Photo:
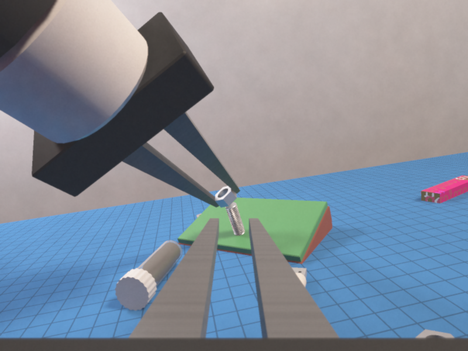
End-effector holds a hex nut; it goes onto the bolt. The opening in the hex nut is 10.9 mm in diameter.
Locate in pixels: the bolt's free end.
(230, 205)
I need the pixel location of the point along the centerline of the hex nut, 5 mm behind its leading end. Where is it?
(225, 195)
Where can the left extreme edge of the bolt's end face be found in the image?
(225, 206)
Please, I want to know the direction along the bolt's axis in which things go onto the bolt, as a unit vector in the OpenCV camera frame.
[0.27, 0.87, 0.41]
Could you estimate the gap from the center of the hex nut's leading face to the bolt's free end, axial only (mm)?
5
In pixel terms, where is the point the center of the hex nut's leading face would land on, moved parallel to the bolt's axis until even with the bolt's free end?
(230, 204)
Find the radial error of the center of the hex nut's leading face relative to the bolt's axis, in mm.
0
